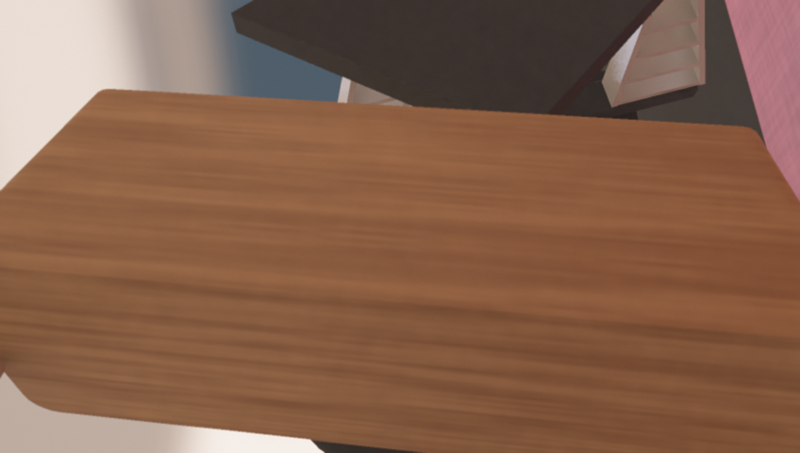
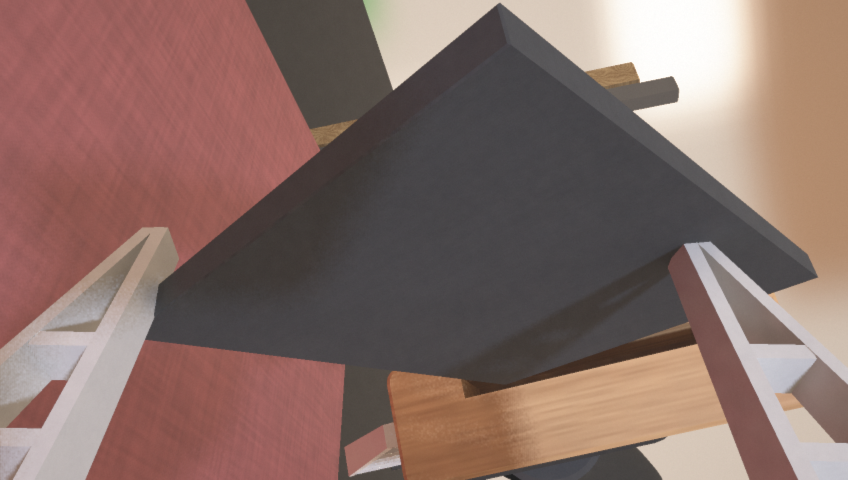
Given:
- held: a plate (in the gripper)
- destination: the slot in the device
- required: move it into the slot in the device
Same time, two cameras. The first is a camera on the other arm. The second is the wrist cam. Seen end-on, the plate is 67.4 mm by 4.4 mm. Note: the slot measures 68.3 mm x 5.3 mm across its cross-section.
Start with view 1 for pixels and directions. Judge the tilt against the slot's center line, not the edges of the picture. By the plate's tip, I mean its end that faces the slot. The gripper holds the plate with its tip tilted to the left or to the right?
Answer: The tip is tilted to the left.
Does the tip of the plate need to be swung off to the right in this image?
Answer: Yes.
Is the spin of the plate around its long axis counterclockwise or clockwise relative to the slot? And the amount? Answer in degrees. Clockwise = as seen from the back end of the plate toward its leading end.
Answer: clockwise, 0.5 degrees
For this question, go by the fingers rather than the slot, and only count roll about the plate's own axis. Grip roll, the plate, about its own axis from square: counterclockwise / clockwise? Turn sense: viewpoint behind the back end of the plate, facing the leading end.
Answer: counterclockwise
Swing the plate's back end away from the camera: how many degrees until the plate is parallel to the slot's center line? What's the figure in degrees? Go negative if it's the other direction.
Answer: 16.6
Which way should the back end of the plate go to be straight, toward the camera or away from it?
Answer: Away from the camera, by 16.6°.
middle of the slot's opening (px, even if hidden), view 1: [373, 151]
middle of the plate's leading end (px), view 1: [359, 75]
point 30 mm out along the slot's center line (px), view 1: [396, 59]
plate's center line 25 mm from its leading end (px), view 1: [439, 14]
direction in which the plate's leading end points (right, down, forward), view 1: [-0.61, 0.62, -0.50]
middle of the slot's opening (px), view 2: [601, 354]
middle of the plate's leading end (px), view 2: [633, 329]
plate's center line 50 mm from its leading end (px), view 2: [475, 283]
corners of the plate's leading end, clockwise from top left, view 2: [502, 366], [807, 254], [818, 277], [506, 384]
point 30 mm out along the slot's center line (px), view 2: [609, 332]
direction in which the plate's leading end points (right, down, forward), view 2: [0.70, 0.23, 0.68]
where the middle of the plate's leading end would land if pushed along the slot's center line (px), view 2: [624, 346]
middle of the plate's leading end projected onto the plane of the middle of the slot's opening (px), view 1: [335, 144]
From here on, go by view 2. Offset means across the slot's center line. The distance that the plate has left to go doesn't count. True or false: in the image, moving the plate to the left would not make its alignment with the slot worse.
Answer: True
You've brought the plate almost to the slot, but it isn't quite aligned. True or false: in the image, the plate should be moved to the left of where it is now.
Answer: True
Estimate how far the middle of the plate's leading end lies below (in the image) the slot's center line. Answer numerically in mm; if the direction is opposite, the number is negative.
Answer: -1.8
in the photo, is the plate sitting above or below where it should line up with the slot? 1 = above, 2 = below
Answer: 1
